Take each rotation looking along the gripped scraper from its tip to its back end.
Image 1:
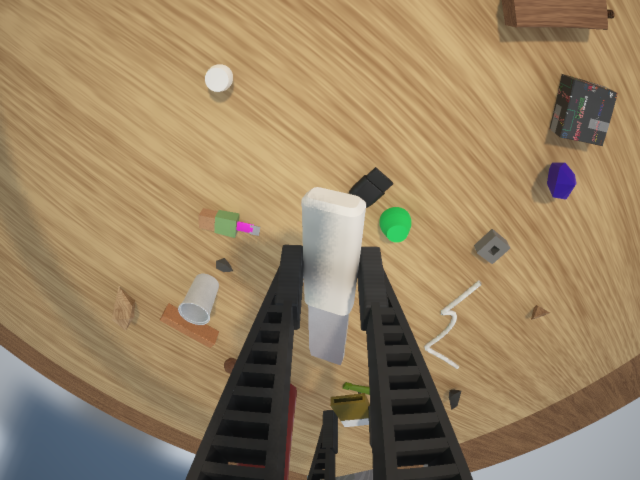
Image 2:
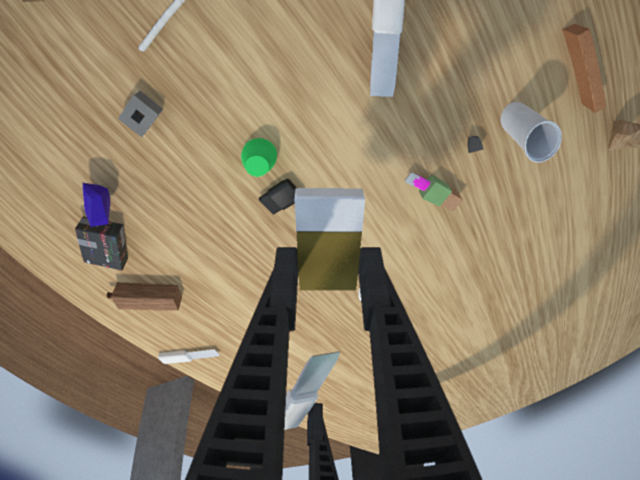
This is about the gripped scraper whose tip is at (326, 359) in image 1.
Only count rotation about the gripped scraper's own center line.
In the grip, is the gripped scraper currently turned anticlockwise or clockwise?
Anticlockwise

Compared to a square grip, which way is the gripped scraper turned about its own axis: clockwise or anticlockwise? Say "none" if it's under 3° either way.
Anticlockwise
